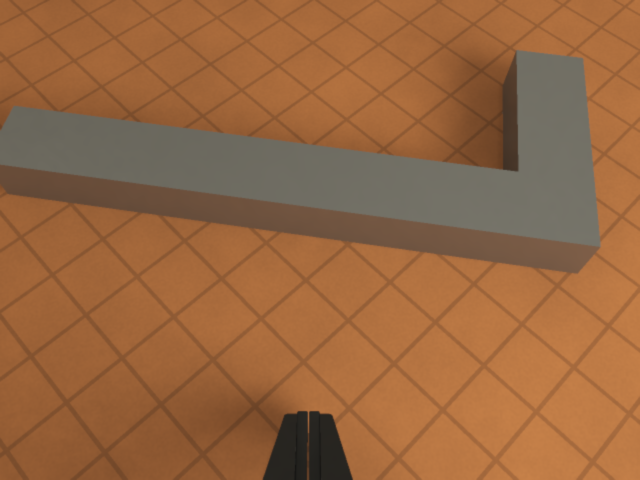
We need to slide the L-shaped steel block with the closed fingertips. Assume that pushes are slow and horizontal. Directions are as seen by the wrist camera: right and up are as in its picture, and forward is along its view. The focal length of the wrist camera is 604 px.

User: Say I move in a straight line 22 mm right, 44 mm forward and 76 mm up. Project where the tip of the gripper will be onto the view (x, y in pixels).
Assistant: (387, 120)

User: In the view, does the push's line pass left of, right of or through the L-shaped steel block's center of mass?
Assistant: Right of it

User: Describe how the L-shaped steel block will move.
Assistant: It slides, and turns counterclockwise by about 20° (seen from above).

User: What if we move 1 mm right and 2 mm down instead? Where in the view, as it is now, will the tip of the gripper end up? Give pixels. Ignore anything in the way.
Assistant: (315, 435)
